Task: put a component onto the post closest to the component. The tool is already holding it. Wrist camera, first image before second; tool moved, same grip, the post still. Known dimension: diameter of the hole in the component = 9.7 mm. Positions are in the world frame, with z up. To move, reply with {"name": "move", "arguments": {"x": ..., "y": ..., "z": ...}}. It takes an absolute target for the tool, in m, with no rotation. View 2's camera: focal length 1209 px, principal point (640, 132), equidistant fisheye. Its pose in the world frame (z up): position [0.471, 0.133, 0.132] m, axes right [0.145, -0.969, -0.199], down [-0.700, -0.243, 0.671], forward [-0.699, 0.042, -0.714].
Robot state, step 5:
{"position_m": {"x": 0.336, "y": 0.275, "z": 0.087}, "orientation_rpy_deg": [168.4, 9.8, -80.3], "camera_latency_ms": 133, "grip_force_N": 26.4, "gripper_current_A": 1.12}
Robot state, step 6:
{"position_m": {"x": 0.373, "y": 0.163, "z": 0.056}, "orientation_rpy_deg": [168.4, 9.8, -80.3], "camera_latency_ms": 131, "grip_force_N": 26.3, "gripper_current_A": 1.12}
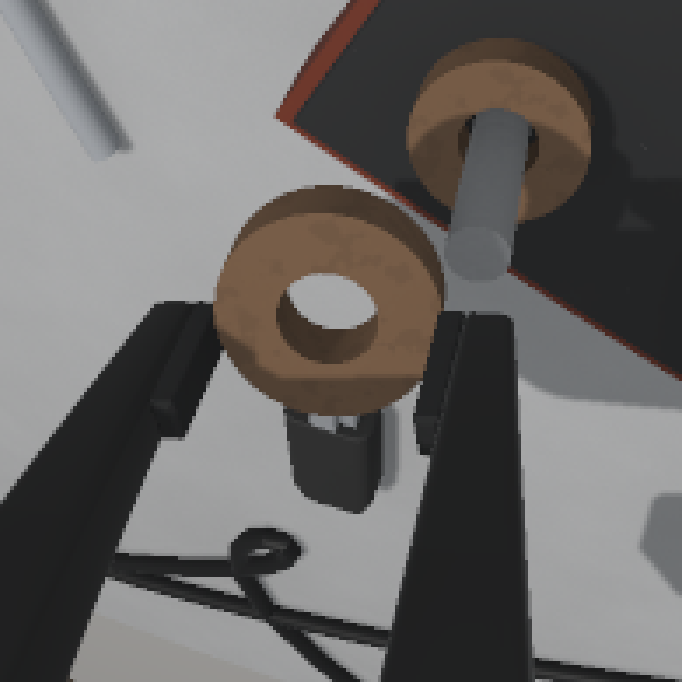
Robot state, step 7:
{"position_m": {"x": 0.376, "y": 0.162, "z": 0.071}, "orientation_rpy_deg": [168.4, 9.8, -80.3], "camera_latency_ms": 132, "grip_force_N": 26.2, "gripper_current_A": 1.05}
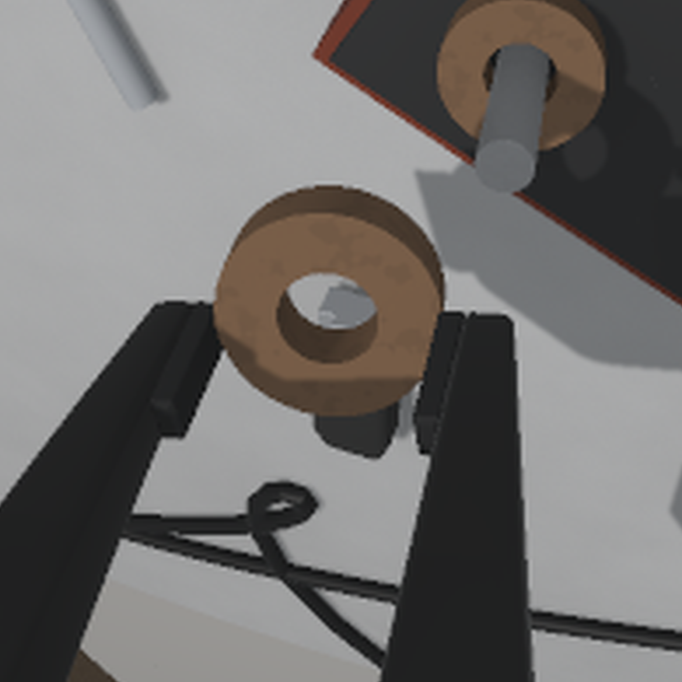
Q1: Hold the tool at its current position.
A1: {"name": "move", "arguments": {"x": 0.376, "y": 0.162, "z": 0.071}}
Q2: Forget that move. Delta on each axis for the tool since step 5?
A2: {"x": 0.040, "y": -0.113, "z": -0.016}
